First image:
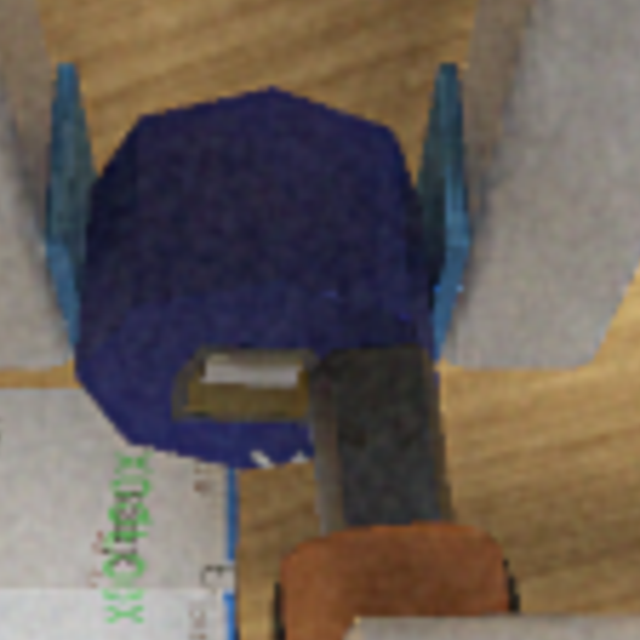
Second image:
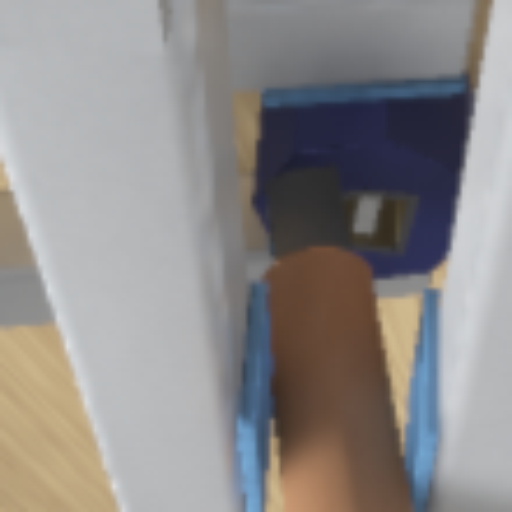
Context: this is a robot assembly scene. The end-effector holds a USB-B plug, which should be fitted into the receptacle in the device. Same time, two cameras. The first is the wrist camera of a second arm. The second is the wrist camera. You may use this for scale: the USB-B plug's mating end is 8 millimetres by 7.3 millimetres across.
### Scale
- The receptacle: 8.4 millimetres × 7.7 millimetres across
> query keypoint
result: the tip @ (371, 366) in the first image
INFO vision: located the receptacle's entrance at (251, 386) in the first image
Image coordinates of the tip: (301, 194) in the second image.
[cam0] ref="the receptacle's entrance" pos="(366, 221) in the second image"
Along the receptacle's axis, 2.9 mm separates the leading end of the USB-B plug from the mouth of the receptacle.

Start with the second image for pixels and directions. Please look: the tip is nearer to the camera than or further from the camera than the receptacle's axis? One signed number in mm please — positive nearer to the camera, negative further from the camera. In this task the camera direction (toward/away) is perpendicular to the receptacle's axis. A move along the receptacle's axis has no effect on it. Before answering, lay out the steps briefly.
The second image: tip at (301, 194), receptacle at (366, 221)
The first image: tip at (371, 366), receptacle at (251, 386)
Let g be the gap along the axis, d the offset away from the second image's camera, and s the offset to the right in the second image
s ≈ -7.0 mm
In the second image it looks -2.5 mm out along the axis: 0.79 g + 0.61 d + 0.02 s = -2.5
In the first image it looks 7.7 mm across the axis (right is positive): -1.0 d - 0.01 s = 7.7
Solving: g = 2.9 mm, d = -7.6 mm
Answer: 7.6
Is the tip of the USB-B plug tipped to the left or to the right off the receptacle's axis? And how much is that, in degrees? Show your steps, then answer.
Tip at (301, 194)
30 mm back along its center line: (338, 444)
If it were straight, that would be at (285, 453)
The difference has a component of 52.8 px to the right
At about 10.78 px/mm, that's 52.8 / 10.78 = 4.9 mm
Its tail end leans asin(4.9 / 30) = 9° that way, so its tip points to the left
Answer: left, 9°
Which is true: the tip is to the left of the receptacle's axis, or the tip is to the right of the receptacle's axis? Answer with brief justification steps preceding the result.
Tip at (301, 194), receptacle at (366, 221)
Gap along the axis ≈ 2.9 mm
Pushed straight in, it lands at (303, 172)
Its miss has a component of 65.6 px to the left
Scale that way ≈ 9.36 px/mm
Offset = 65.6 / 9.36 = 7.0 mm
Answer: left
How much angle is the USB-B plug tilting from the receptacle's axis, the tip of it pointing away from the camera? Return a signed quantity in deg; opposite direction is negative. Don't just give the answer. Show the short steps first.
If it were straight, the USB-B plug would be seen about 51° from end-on
It's seen about 49° from end-on
Its tail end leans 51 - 49 = 2° nearer to the camera, so its tip points further from the camera
Answer: 2
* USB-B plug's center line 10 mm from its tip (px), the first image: (386, 518)
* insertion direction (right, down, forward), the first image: [-0.01, -0.84, 0.55]
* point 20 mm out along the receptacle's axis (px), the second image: (360, 379)
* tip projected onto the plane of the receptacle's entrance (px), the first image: (369, 329)
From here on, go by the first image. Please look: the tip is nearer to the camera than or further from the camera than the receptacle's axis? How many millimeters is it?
nearer, 6.6 mm
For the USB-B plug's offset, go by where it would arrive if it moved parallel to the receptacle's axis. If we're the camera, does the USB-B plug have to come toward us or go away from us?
away from us
